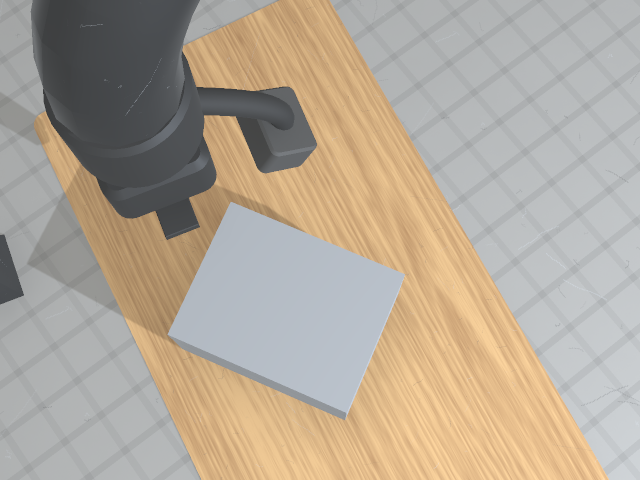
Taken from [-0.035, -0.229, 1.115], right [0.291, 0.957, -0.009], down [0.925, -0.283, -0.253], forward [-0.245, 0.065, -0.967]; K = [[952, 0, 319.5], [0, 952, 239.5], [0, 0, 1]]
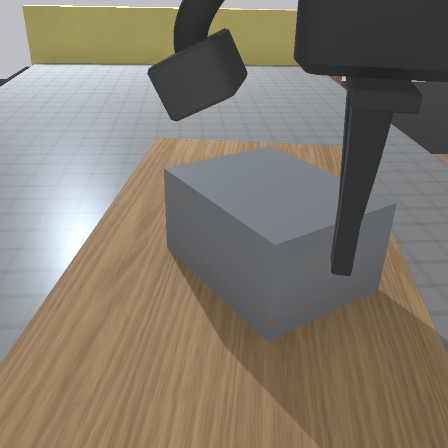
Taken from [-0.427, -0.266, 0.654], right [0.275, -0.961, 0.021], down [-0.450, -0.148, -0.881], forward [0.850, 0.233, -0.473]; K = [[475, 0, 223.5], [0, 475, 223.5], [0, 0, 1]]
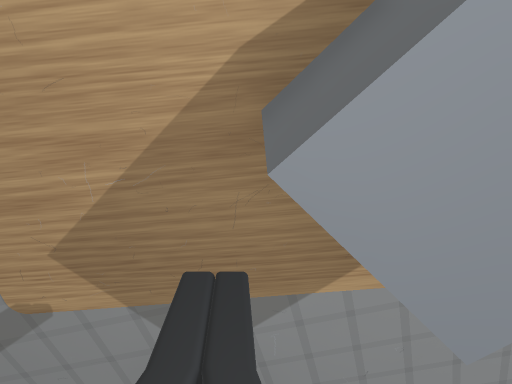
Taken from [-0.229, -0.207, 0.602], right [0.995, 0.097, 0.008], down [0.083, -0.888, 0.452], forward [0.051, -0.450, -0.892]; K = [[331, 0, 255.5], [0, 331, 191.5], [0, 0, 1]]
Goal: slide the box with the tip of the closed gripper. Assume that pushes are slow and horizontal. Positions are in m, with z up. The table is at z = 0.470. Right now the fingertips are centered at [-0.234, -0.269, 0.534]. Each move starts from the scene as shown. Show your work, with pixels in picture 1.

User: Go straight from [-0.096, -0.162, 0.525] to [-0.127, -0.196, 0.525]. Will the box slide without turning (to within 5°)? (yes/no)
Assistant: Center of mass: [289, 313]
Path: [403, 359] to [336, 327]
Looking along the push, its line passes 0.002 m right of the center of mass.
That leaves almost no lever to turn it.
Answer: yes

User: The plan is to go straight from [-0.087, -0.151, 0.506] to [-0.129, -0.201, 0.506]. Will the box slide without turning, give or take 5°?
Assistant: Center of mass: [289, 313]
Path: [422, 372] to [327, 331]
Looking along the push, its line passes 0.002 m left of the center of mass.
That leaves almost no lever to turn it.
Answer: Yes.

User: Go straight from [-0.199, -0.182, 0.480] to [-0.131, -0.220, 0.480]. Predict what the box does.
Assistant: Center of mass: [289, 313]
Path: [323, 233] to [300, 343]
Looking along the push, its line passes 0.010 m left of the center of mass.
Pushing on the left turns it clockwise.
Answer: It slides, and turns clockwise by about 40° (seen from above).
